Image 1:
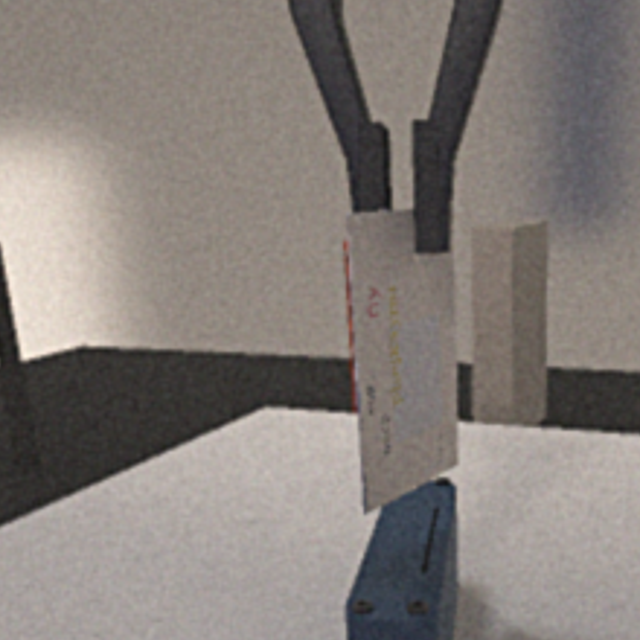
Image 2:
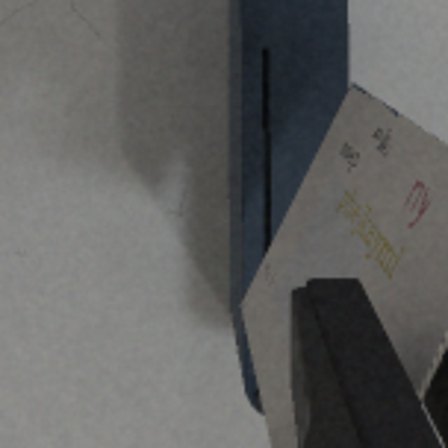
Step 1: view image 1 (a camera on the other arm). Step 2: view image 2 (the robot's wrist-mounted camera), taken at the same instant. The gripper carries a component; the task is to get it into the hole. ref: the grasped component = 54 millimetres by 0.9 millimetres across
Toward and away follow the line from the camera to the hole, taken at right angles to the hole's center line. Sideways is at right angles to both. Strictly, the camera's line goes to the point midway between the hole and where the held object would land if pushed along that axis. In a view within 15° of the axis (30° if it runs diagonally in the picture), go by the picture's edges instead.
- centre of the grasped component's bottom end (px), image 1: (414,488)
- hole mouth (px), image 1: (430,538)
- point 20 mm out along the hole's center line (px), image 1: (428,480)
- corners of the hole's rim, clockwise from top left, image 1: (434,508), (439,508), (426,573), (420,573)
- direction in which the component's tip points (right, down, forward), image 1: [0.04, 0.95, 0.32]
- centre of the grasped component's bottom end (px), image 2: (299,193)
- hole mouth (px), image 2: (267,163)
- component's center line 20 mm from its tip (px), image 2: (315,221)
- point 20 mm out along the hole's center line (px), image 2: (278,185)
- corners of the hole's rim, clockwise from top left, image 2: (262,50), (269,50), (271,278), (264,278)
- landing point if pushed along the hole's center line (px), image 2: (287,173)
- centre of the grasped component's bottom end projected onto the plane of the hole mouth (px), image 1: (416,535)
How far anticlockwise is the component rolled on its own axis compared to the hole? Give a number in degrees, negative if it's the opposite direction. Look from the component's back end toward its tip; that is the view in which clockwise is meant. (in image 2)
-28
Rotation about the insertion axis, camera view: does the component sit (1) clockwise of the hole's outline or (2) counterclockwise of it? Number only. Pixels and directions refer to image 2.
1
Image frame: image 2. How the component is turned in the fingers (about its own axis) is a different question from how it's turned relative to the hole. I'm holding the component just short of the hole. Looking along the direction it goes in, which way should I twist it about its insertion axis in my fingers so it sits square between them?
Counterclockwise
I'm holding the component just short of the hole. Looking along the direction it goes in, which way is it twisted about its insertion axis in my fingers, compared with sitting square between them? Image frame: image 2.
Clockwise
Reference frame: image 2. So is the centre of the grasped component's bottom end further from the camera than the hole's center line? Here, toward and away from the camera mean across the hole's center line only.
yes
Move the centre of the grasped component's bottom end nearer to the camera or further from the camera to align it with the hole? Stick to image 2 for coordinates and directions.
nearer
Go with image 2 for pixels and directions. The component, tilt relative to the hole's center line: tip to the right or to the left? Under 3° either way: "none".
none
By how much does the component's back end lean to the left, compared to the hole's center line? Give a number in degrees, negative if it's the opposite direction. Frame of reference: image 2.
0
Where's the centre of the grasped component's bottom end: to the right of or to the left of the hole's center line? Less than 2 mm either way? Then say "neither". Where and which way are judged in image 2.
right
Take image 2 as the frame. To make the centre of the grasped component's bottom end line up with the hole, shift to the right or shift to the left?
left
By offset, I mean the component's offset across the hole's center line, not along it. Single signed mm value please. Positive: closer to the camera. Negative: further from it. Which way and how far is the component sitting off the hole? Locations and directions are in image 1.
-3.0
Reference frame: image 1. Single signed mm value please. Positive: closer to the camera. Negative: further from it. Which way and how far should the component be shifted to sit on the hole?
3.0
